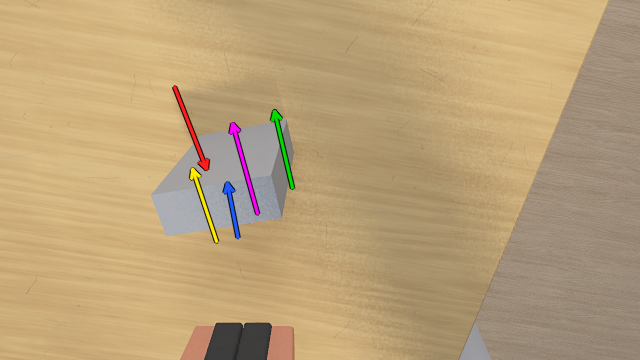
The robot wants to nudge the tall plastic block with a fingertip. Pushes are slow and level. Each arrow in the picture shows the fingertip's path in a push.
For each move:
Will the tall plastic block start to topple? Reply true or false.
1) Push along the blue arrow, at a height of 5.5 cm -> true
